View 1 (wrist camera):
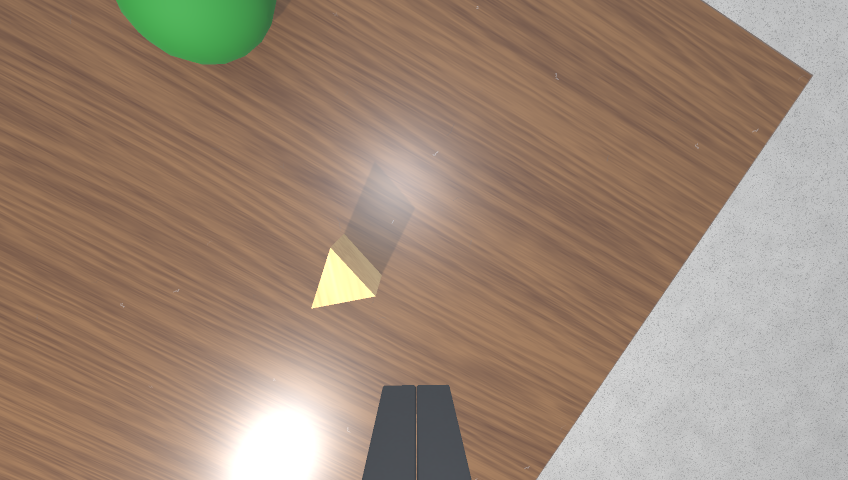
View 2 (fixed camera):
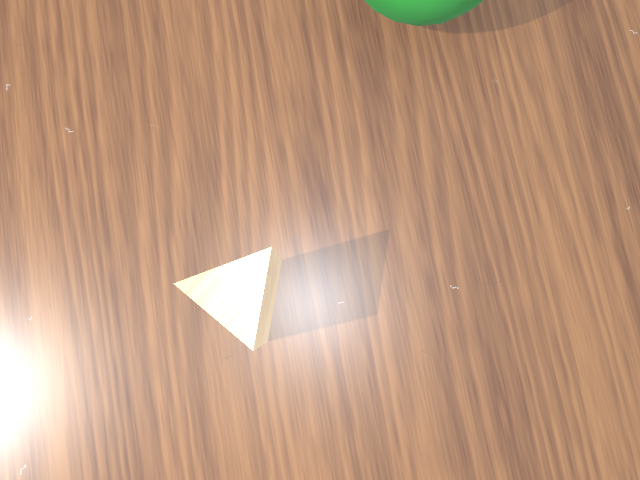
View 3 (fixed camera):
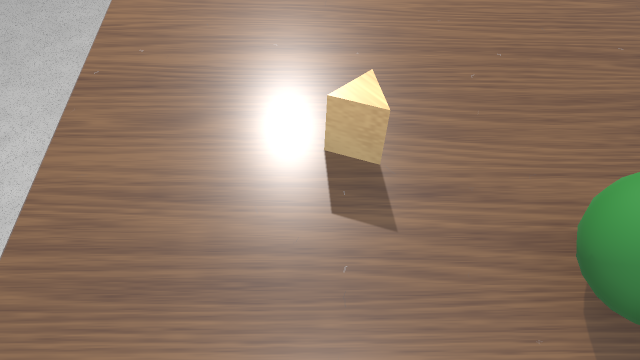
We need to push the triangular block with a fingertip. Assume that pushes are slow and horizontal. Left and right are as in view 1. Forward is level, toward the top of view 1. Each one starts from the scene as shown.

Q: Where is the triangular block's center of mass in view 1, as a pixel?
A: [345, 273]

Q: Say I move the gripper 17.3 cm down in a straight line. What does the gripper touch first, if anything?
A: The table

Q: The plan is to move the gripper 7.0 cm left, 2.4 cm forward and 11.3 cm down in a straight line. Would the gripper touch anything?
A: No.

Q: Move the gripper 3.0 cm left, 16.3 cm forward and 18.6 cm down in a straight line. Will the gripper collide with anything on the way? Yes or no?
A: Yes
